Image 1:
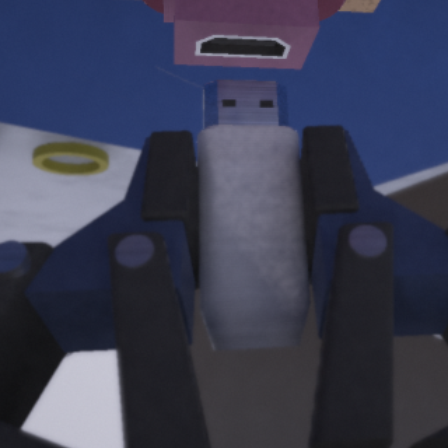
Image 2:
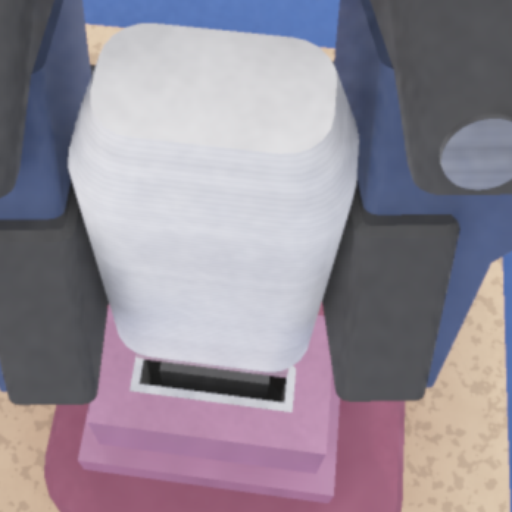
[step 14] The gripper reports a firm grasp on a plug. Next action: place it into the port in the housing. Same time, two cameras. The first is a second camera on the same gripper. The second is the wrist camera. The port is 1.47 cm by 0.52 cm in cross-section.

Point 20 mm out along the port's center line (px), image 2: (213, 296)
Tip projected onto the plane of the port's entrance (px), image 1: (243, 46)
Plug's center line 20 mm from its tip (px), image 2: (214, 260)
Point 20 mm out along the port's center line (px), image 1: (247, 155)
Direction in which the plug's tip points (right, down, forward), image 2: [0.01, 0.48, 0.88]
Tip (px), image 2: (214, 345)
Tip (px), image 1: (245, 86)
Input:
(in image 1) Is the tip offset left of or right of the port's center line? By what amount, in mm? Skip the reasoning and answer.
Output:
0 mm
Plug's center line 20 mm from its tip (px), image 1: (250, 200)
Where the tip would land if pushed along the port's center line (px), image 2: (215, 368)
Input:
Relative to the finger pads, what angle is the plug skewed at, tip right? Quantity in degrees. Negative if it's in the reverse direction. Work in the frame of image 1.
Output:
0
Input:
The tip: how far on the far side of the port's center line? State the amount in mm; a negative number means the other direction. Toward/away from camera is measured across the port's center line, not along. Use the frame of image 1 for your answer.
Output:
0
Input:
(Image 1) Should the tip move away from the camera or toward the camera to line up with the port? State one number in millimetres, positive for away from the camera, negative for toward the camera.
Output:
0
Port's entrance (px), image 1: (243, 46)
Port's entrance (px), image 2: (214, 368)
